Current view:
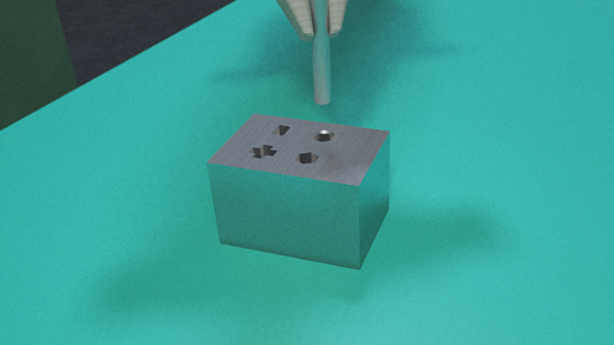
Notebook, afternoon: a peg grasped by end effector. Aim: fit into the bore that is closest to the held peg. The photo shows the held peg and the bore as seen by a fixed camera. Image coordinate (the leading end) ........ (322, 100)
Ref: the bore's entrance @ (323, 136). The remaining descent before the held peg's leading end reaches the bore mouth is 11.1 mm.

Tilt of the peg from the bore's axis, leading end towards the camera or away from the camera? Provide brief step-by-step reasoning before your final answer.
If it were straight, the peg would be seen about 65° from end-on
It's seen about 63° from end-on
Its upper end leans 65 - 63 = 2° towards the camera, so its leading end points away from the camera
=> Away
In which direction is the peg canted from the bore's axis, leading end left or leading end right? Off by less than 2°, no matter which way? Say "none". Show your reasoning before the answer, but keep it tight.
Leading end at (322, 100)
30 mm back along its center line: (319, 12)
If it were straight, that would be at (318, 11)
The difference has a component of 1.0 px right
At about 3.25 px/mm, that's 1.0 / 3.25 = 0.3 mm
Its upper end leans asin(0.3 / 30) = 1° that way, so its leading end points left
=> none
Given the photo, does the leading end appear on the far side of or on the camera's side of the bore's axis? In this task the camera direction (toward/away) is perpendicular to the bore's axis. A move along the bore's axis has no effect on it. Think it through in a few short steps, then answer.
Leading end at (322, 100), bore at (323, 136)
Gap along the axis ≈ 11.1 mm
Pushed straight in, it lands at (324, 130)
Its miss has a component of 5.8 px away from the camera
Scale that way ≈ 1.38 px/mm
Offset = 5.8 / 1.38 = 4.2 mm
=> Far side
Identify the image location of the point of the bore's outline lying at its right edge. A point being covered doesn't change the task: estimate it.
(332, 135)
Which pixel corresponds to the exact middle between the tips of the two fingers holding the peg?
(321, 37)
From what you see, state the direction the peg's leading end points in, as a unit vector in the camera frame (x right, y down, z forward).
[0.01, 0.80, 0.60]
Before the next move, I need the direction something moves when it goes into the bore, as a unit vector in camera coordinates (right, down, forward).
[0.02, 0.82, 0.57]
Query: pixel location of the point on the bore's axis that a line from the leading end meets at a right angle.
(321, 106)
